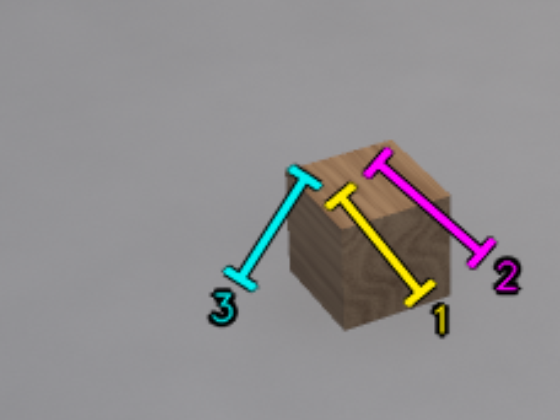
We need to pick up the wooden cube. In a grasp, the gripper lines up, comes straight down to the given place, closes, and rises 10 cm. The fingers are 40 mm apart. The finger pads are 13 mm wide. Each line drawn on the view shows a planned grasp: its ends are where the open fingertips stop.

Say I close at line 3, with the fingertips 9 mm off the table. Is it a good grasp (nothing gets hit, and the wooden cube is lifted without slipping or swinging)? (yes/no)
no
